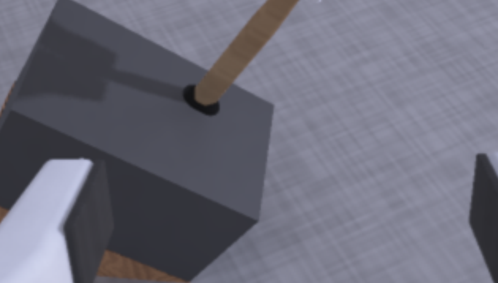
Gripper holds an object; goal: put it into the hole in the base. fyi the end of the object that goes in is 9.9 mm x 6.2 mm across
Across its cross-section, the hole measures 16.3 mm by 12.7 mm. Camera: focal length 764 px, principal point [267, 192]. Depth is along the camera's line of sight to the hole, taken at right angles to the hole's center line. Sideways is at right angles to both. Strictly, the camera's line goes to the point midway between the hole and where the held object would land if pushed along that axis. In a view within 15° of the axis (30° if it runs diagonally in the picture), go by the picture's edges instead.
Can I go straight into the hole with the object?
Yes. It's lined up and straight, so push it straight in.

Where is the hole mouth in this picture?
[201, 100]

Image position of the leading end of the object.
[201, 99]

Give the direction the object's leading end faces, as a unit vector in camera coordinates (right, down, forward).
[-0.53, 0.48, 0.70]

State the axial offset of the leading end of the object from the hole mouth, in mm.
0.2

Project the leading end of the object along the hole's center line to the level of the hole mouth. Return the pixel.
[201, 100]

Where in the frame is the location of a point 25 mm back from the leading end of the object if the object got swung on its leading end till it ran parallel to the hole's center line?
[234, 60]

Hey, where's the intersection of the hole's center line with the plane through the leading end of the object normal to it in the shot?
[201, 99]

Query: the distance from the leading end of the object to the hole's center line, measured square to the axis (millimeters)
0.0
